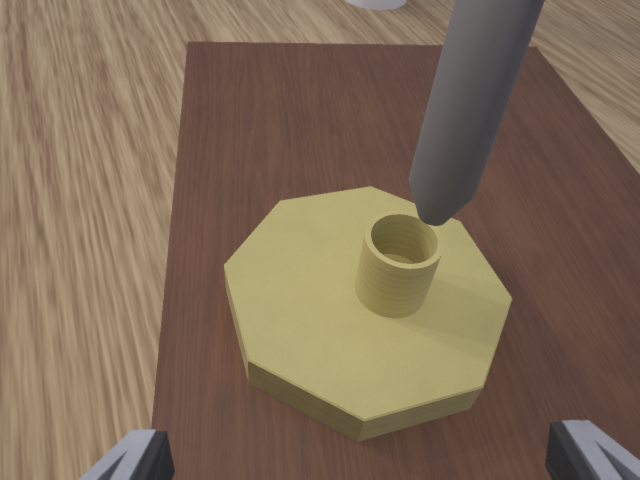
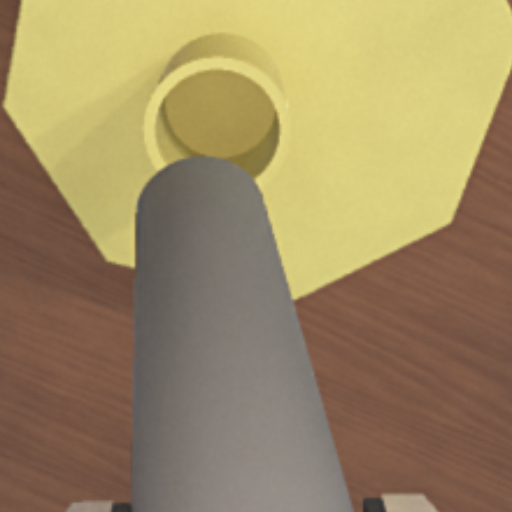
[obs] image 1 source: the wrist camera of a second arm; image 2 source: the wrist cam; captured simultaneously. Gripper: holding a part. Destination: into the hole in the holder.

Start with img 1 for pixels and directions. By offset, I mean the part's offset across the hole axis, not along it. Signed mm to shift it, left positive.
9 mm
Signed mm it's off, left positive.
-9 mm
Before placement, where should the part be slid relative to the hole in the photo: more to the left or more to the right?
It should be slid more to the left.
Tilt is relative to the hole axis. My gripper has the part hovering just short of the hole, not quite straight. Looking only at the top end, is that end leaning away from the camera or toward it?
Away from the camera.
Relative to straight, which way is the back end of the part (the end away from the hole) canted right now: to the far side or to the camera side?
Far side
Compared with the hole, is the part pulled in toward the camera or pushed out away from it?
Pushed out
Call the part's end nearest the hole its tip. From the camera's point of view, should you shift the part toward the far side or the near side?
The near side
